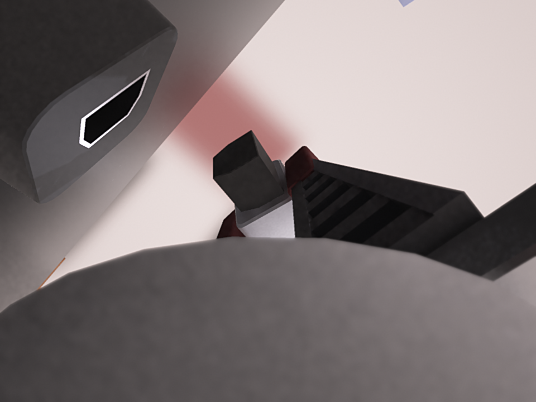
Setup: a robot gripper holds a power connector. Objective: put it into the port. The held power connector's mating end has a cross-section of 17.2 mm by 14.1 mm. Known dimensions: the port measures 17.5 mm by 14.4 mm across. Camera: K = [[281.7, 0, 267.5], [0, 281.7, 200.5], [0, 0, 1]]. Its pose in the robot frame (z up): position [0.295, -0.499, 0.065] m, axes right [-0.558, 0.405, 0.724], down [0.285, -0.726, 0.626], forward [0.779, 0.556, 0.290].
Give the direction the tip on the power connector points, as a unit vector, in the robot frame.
[-0.35, -0.03, -0.93]

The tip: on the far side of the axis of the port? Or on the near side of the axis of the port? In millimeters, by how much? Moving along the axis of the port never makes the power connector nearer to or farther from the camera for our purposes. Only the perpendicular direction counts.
8.5 mm to the far side

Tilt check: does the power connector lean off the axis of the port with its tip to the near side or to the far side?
near side

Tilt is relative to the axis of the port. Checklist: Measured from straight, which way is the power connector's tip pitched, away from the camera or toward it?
The tip is pitched 19° toward the camera.

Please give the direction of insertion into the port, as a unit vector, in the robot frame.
[0.00, 0.00, -1.00]

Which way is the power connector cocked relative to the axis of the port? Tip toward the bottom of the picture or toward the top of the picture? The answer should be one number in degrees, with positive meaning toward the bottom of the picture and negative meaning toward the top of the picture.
-10

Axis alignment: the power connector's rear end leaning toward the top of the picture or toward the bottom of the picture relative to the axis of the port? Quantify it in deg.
10 deg down

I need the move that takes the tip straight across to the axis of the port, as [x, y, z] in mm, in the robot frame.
[-0.8, -14.1, 0.0]

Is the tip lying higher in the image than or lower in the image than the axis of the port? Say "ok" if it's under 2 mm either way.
higher

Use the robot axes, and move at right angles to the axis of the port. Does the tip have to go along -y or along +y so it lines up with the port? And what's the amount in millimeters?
14.1 mm -y

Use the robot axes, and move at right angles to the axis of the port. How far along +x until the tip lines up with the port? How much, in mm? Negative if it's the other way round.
-0.8

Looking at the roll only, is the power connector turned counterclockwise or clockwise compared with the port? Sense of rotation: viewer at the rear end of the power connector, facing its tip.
clockwise

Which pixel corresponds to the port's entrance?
[113, 112]

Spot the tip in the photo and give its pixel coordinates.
[233, 154]

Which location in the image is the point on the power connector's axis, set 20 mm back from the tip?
[268, 201]

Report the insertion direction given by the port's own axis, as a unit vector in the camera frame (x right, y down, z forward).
[-0.72, -0.63, -0.29]

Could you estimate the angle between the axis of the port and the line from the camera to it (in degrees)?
75

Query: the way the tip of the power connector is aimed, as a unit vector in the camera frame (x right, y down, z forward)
[-0.49, -0.66, -0.57]

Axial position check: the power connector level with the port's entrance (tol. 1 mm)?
no

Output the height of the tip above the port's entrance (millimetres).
26.3

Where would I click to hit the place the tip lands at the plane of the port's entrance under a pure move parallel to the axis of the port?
[153, 83]
